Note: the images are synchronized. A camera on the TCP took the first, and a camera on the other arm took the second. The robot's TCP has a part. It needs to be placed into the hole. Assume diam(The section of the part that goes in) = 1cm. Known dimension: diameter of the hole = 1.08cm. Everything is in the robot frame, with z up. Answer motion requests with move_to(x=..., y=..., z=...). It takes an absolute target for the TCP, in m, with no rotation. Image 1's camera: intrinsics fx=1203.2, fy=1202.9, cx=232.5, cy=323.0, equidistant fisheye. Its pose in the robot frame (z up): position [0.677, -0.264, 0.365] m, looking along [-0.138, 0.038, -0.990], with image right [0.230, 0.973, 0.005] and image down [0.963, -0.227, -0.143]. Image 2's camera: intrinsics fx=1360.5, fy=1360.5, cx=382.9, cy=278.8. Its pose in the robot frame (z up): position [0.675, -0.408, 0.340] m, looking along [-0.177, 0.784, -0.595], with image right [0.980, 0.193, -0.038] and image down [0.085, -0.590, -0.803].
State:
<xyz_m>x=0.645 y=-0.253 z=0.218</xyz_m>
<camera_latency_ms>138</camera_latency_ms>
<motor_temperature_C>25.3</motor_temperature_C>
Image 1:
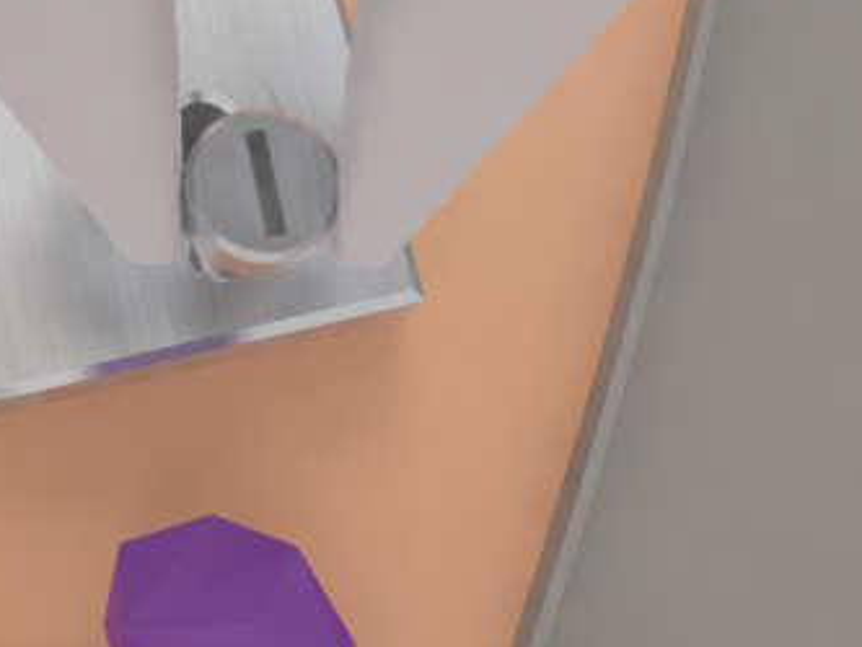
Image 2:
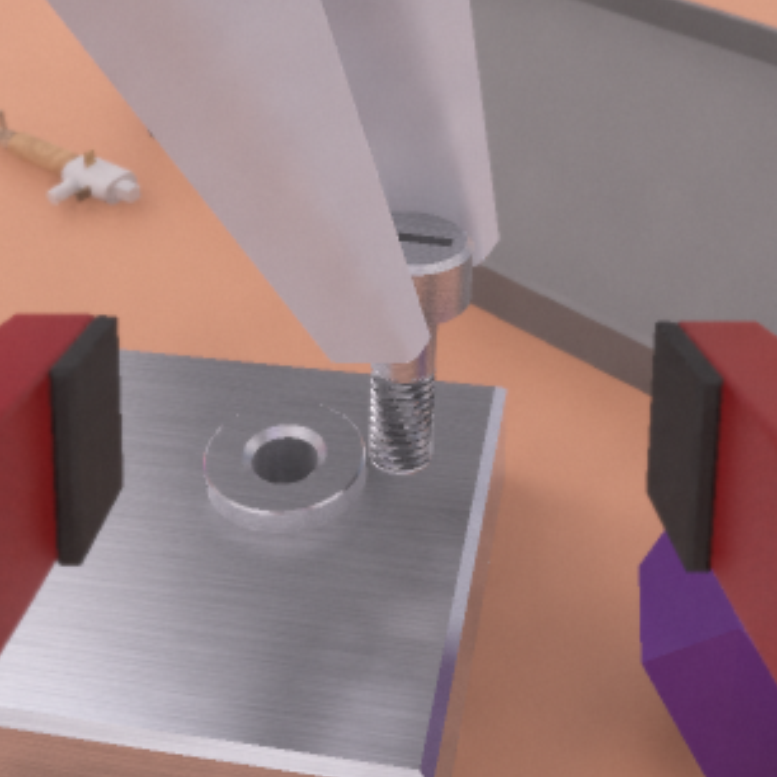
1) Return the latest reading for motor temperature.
25.3 C

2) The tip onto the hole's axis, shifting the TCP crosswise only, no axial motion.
move_to(x=0.625, y=-0.251, z=0.218)
